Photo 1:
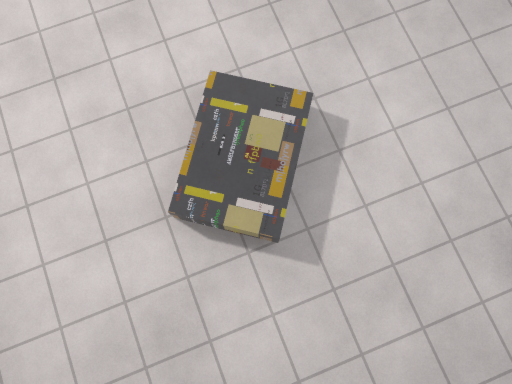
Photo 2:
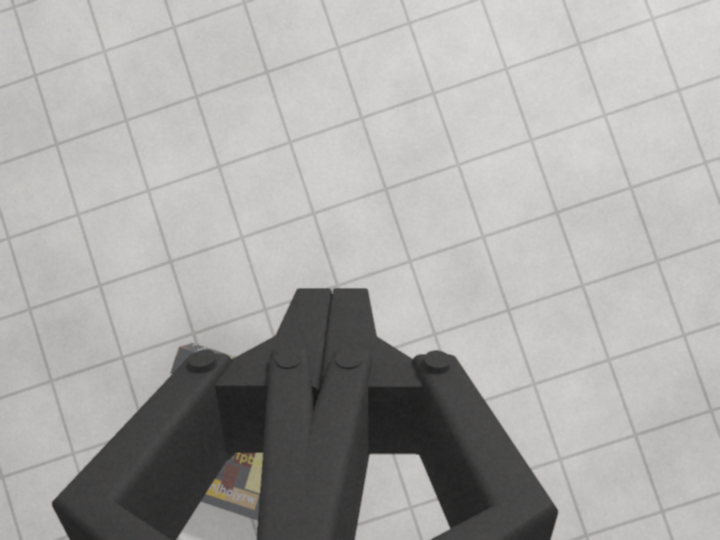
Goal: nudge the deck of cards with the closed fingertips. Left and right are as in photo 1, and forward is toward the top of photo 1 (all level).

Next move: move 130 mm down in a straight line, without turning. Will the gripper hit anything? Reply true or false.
false
